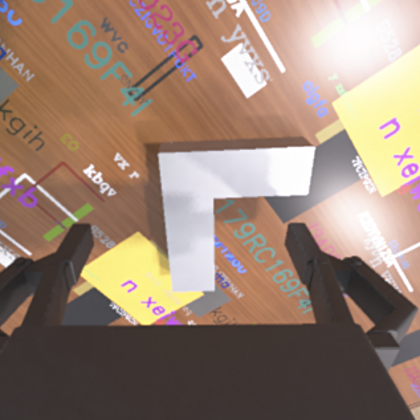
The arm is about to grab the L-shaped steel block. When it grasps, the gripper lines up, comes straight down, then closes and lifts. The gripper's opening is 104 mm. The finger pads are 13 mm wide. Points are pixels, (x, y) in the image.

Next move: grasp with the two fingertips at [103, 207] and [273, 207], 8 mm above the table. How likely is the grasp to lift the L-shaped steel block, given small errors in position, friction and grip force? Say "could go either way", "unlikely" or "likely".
likely
